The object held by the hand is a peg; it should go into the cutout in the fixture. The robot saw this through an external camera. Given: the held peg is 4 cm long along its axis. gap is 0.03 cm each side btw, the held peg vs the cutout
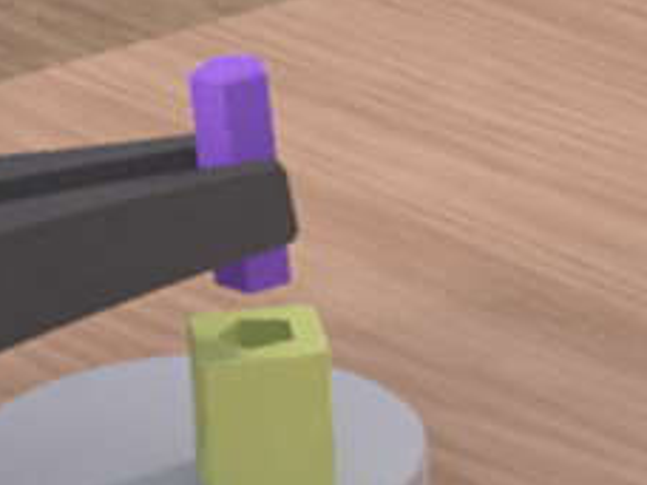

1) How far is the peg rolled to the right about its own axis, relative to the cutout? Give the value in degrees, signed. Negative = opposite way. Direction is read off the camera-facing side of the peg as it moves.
2
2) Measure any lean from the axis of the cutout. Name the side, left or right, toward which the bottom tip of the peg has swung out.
right
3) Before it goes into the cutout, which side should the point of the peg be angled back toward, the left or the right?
It should be angled back toward the left.
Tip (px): (255, 280)
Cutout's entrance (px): (257, 332)
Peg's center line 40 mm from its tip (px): (229, 66)
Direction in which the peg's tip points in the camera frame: [0.06, 0.91, 0.42]
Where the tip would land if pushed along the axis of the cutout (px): (258, 336)
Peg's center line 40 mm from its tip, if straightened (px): (243, 64)
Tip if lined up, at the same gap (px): (254, 277)
